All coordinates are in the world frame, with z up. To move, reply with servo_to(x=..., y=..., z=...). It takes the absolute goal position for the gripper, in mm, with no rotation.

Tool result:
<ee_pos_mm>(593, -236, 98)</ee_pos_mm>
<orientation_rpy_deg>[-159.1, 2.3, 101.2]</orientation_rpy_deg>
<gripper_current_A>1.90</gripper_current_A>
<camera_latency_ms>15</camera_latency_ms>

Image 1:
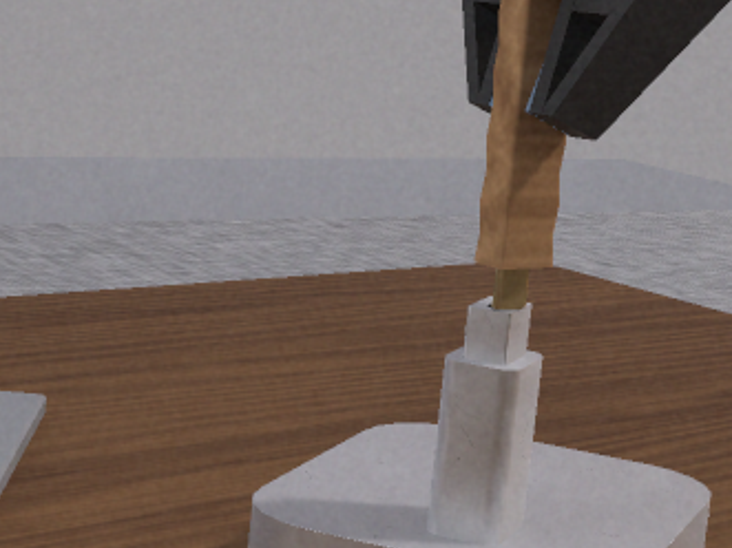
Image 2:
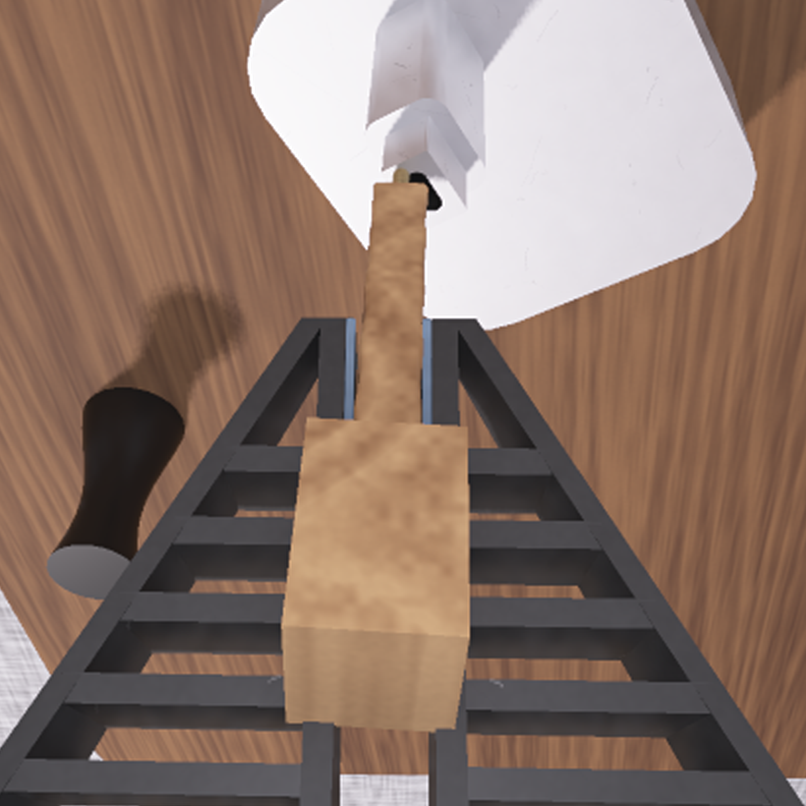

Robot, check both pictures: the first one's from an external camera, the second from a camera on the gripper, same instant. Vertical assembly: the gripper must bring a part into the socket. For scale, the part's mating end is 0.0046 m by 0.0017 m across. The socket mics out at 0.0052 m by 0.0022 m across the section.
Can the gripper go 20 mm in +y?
servo_to(x=593, y=-216, z=98)
